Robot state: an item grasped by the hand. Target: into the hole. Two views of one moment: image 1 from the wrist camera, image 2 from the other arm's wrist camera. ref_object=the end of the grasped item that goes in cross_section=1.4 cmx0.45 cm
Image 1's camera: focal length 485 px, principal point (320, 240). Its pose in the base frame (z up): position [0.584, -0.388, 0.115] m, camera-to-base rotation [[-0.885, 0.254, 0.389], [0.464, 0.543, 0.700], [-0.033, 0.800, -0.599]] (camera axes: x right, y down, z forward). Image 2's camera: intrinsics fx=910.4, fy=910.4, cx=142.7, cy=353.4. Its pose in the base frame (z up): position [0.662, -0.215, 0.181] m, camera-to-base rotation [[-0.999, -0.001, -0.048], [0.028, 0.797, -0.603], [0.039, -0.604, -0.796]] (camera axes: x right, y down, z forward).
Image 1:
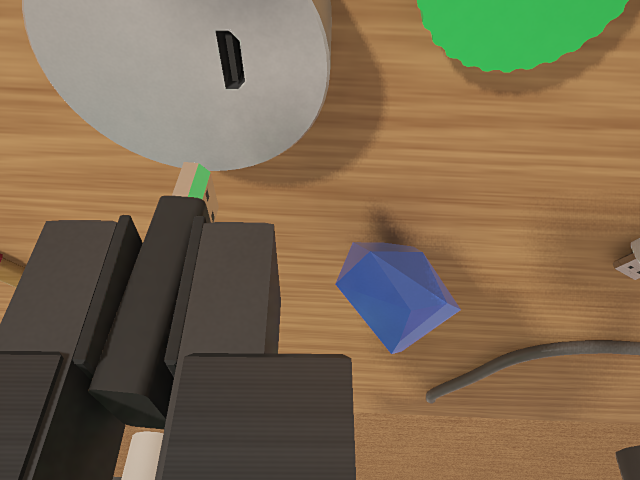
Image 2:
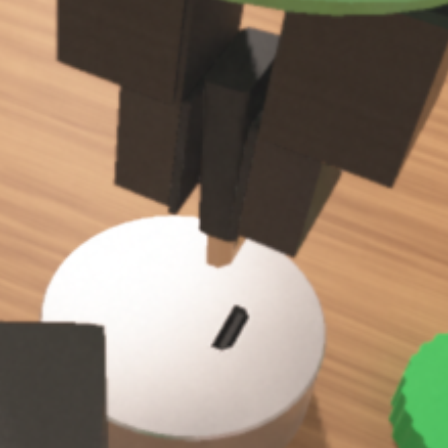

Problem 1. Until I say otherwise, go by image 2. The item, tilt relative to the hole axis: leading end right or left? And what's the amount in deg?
right, 3 deg

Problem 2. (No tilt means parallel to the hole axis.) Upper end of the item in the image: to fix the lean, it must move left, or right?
right

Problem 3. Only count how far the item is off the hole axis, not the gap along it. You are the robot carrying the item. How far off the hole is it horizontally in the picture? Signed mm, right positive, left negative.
-3.3 mm

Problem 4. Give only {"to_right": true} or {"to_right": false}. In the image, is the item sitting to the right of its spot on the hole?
{"to_right": false}

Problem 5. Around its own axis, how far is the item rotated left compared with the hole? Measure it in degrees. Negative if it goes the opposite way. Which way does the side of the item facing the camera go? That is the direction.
1

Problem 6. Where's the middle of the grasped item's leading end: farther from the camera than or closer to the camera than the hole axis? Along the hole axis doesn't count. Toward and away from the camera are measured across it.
closer

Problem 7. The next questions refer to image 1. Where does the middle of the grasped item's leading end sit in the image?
(203, 188)

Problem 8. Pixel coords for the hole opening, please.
(231, 61)

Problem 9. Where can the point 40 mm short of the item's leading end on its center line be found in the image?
(138, 397)

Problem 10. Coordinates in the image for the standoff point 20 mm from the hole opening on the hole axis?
(216, 121)

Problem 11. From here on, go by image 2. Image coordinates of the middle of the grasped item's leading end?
(230, 245)

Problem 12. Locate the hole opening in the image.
(231, 328)

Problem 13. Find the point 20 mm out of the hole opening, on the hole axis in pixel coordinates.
(243, 268)

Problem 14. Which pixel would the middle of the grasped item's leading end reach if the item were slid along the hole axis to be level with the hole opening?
(214, 345)

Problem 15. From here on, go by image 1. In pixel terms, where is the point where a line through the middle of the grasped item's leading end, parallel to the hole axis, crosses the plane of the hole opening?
(228, 85)
